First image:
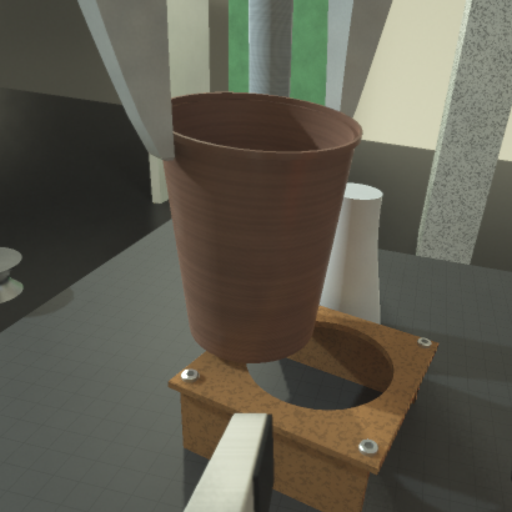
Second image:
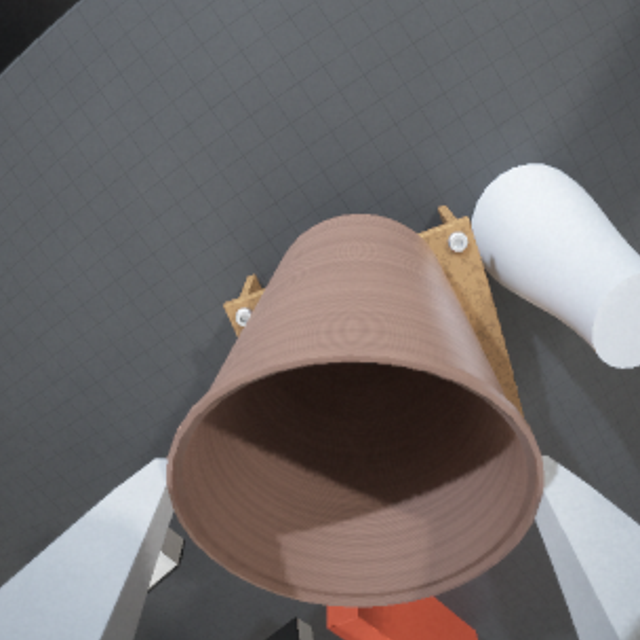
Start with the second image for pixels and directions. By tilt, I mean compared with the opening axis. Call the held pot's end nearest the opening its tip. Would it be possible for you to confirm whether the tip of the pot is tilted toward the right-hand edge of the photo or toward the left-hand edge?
It is tilted toward the right-hand edge.

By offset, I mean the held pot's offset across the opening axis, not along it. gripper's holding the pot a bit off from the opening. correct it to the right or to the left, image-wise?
to the right

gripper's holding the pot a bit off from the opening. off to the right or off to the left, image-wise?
to the left

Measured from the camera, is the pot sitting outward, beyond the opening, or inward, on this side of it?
Inward

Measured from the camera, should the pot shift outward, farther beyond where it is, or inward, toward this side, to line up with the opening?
Outward

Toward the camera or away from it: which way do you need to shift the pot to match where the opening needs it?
Away

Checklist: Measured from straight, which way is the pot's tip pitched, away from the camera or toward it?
The tip is pitched 4° toward the camera.

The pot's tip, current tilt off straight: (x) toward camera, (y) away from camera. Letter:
x
